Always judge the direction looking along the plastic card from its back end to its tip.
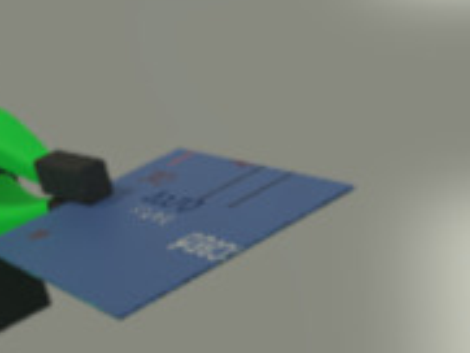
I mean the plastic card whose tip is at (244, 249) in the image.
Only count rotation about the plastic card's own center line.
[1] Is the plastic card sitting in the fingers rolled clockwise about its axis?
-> yes
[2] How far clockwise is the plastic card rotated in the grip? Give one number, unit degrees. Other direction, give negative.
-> 2.3
